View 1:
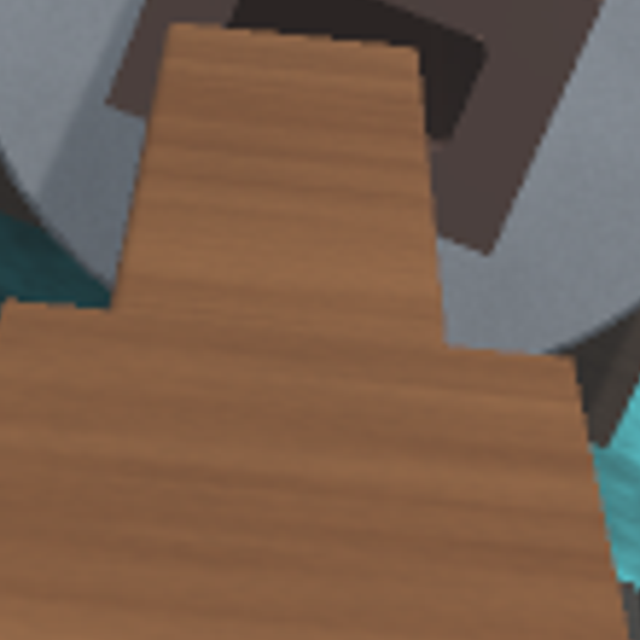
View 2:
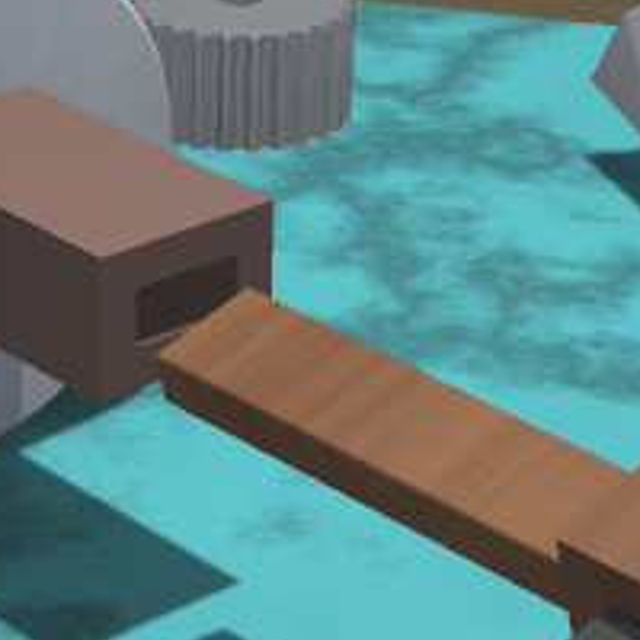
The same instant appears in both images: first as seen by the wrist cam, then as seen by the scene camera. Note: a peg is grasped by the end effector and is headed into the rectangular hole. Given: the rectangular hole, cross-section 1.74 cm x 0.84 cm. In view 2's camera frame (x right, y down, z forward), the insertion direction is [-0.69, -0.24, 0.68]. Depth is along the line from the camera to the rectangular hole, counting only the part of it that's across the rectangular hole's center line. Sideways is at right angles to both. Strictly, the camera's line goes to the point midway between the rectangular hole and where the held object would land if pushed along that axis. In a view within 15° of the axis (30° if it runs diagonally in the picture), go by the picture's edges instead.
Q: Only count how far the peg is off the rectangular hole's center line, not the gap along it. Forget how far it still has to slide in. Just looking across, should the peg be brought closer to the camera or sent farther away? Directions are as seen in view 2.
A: farther away
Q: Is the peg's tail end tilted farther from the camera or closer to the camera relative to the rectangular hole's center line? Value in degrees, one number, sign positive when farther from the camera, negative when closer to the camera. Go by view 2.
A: 2.3
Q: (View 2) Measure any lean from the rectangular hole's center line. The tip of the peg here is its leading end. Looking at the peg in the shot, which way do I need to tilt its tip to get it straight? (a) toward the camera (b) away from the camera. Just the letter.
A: b
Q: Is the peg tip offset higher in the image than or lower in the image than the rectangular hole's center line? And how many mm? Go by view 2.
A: 3.8 mm lower
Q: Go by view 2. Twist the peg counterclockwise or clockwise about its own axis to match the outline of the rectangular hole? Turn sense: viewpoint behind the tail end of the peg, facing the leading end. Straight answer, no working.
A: clockwise
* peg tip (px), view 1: (287, 91)
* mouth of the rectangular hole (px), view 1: (352, 52)
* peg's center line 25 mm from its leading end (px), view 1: (280, 218)
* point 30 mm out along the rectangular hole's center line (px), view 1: (340, 180)
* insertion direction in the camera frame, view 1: [0.04, -0.29, 0.96]
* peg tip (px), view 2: (208, 344)
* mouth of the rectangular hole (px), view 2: (187, 300)
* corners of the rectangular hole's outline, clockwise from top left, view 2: (136, 288), (239, 252), (237, 311), (135, 348)
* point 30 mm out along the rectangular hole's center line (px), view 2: (346, 380)
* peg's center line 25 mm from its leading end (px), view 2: (347, 414)
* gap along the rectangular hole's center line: 8.3 mm
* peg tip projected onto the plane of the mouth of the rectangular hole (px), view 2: (166, 322)
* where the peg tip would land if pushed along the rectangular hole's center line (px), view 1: (292, 59)
